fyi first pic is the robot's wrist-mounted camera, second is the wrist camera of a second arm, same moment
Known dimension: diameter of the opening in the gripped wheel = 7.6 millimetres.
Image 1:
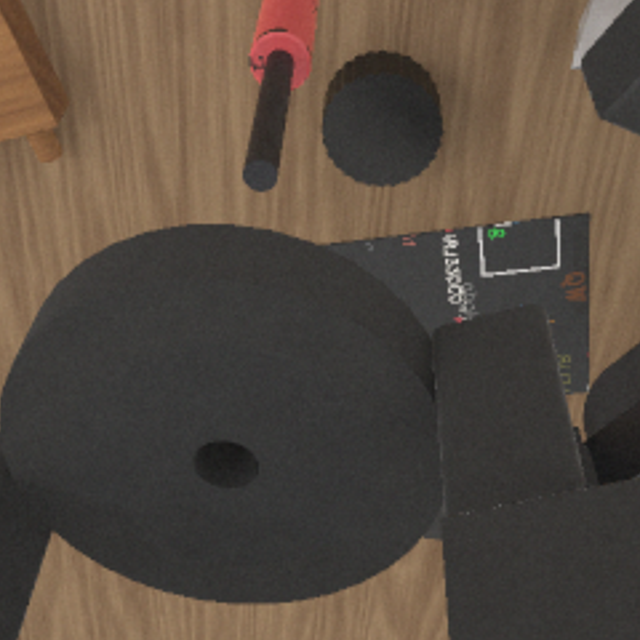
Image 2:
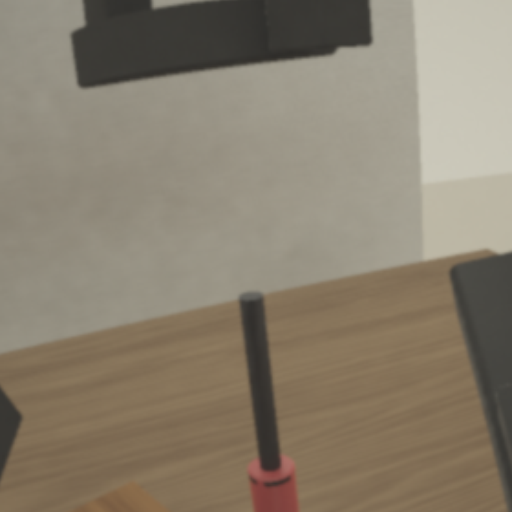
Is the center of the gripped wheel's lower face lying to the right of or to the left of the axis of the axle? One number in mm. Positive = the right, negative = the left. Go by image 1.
2.2
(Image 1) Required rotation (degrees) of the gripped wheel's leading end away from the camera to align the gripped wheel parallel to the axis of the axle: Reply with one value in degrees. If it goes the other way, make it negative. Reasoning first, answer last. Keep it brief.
Leading end at x=238, y=402
10 mm back along its center line: x=227, y=459
If it were straight, that would be at x=230, y=458
The difference has a component of 1.0 px further from the camera
At about 6.22 px/mm, that's 1.0 / 6.22 = 0.2 mm
Its tail end leans asin(0.2 / 10) = 1° that way, so its leading end points nearer to the camera
Answer: 1
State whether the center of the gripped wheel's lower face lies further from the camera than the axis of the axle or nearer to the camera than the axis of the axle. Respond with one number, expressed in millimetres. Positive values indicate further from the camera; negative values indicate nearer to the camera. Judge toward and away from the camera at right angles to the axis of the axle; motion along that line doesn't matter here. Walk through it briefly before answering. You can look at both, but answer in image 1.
Image 1: leading end at x=238, y=402, axle at x=260, y=175
Image 2: leading end at x=207, y=69, axle at x=250, y=295
Let g be the gap along the axis, d the offset away from image 1's camera, and s the offset to the right in image 1
s ≈ 2.2 mm
In image 1 it looks 27.3 mm out along the axis: 0.47 g + 0.88 d - 0.01 s = 27.3
In image 2 it looks 45.7 mm out along the axis: 0.94 g - 0.05 d - 0.34 s = 45.7
Solving: g = 49.7 mm, d = 4.5 mm
Answer: 4.5
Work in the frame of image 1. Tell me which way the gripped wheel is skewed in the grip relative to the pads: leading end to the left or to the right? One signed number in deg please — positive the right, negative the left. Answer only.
2
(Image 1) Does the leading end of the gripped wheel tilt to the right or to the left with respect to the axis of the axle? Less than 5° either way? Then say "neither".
neither
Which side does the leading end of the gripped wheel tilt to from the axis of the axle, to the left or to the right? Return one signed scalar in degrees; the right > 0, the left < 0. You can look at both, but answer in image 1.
2
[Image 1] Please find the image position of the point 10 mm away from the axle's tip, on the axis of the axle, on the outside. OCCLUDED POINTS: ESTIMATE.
x=254, y=207
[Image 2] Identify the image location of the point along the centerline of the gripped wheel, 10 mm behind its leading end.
x=201, y=20
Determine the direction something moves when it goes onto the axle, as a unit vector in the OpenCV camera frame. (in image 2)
[0.08, 0.90, 0.42]
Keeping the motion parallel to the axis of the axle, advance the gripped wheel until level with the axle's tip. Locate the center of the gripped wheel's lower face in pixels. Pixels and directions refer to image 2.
x=233, y=302
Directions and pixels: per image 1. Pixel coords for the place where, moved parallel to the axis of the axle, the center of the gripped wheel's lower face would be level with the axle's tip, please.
x=270, y=202
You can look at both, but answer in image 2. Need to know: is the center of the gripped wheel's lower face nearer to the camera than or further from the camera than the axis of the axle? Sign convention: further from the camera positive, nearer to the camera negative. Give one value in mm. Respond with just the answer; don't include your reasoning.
-2.8
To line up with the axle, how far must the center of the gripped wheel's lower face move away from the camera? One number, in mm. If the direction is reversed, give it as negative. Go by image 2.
2.8
